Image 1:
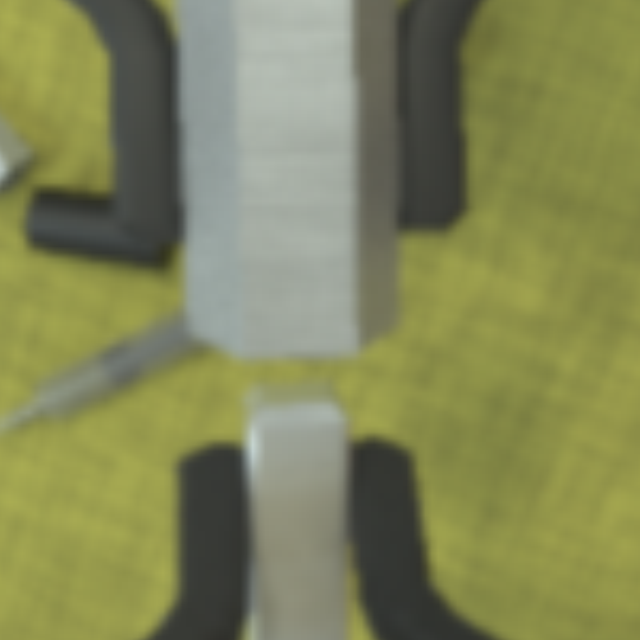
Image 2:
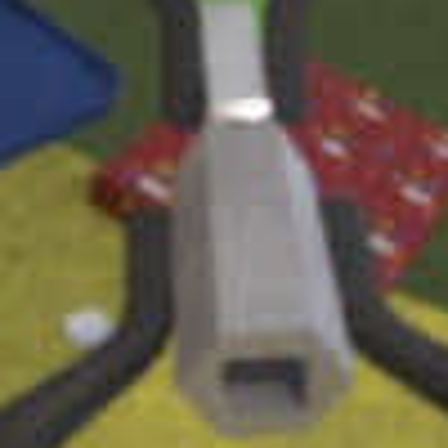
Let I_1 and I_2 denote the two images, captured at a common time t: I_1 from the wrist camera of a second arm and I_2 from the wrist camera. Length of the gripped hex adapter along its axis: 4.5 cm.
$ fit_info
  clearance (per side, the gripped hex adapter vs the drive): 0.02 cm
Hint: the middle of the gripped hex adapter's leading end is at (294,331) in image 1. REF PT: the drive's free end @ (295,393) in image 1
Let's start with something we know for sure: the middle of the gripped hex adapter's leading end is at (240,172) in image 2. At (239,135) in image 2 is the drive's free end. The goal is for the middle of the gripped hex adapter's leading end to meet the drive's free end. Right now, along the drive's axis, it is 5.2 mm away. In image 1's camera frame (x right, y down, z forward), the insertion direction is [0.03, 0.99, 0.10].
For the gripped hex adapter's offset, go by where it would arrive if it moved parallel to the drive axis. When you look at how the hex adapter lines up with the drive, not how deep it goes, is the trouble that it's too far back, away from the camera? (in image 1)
Yes

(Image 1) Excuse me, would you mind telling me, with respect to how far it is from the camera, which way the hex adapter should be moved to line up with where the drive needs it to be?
Nearer the camera
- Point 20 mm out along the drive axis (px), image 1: (291,189)
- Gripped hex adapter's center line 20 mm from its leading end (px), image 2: (250,255)
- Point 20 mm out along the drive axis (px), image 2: (249,212)
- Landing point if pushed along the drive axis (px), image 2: (238,153)
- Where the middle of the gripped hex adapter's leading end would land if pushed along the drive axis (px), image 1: (295,382)

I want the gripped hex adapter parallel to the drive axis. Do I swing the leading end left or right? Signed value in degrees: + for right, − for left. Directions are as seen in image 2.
0

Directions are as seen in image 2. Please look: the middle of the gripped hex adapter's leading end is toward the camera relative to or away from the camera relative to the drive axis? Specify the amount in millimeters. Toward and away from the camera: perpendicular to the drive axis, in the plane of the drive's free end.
Away, 3.3 mm
